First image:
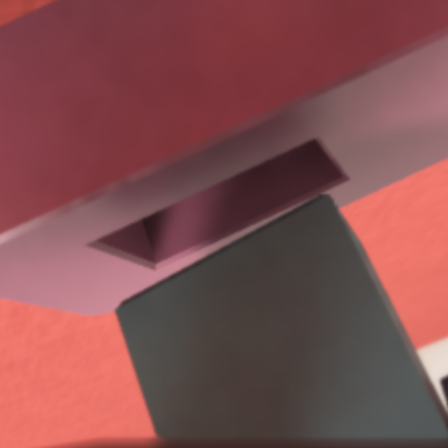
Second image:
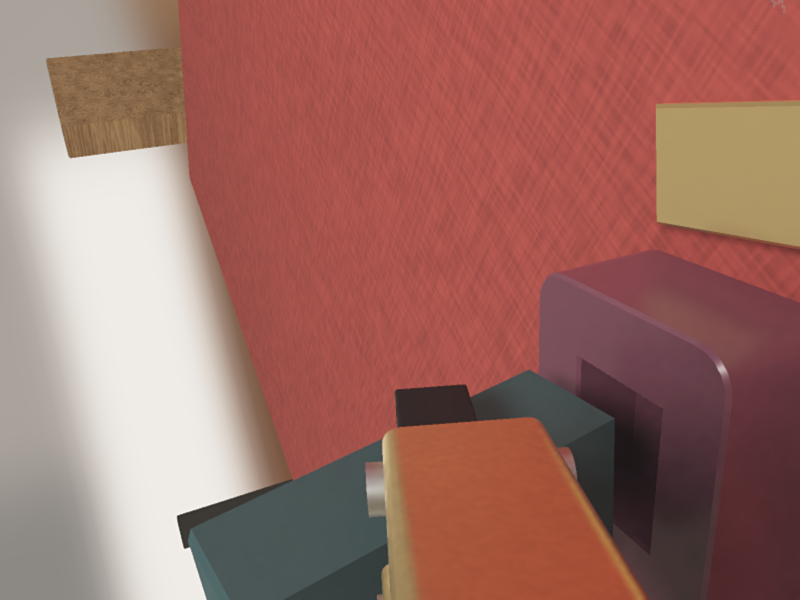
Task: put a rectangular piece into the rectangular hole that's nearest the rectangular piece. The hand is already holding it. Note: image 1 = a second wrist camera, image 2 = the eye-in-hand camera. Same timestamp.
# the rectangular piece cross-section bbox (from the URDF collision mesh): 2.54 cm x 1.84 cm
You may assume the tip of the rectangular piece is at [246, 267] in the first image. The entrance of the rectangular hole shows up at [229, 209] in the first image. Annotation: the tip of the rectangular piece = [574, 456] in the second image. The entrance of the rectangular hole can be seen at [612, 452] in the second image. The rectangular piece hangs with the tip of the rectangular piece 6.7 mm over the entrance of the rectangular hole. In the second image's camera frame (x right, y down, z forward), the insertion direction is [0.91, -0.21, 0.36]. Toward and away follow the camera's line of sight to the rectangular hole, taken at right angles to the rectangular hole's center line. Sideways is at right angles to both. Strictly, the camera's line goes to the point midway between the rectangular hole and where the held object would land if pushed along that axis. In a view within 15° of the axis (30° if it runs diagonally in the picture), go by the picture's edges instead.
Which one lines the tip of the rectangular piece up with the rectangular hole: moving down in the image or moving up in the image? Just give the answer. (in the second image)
down
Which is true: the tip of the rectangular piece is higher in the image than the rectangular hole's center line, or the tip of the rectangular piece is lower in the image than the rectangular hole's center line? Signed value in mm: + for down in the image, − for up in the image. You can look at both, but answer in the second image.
-1.5
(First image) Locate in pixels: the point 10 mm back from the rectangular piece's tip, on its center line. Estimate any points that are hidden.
[279, 347]
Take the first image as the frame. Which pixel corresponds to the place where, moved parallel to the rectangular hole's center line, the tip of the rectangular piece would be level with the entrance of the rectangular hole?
[226, 214]
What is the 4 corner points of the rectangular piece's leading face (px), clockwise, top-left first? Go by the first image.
[123, 300], [320, 193], [351, 238], [180, 331]
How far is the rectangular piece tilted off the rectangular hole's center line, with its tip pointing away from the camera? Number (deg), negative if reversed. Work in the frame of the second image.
3
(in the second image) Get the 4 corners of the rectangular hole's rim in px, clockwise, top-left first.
[578, 359], [659, 410], [647, 550], [574, 486]
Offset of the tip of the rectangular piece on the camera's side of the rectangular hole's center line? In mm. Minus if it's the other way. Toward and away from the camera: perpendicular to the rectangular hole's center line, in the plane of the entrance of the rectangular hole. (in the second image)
-0.5
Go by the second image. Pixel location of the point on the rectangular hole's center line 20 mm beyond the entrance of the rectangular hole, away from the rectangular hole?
[508, 490]
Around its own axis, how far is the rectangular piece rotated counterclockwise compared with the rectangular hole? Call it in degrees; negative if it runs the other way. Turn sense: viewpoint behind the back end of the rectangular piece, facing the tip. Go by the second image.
-1
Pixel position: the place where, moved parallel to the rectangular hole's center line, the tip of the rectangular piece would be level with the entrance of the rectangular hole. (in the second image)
[607, 444]
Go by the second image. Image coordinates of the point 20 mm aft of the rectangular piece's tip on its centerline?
[476, 510]
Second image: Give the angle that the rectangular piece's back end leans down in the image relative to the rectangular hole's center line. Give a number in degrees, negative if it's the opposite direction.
8
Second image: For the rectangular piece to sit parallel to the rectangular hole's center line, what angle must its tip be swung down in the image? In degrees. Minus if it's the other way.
8
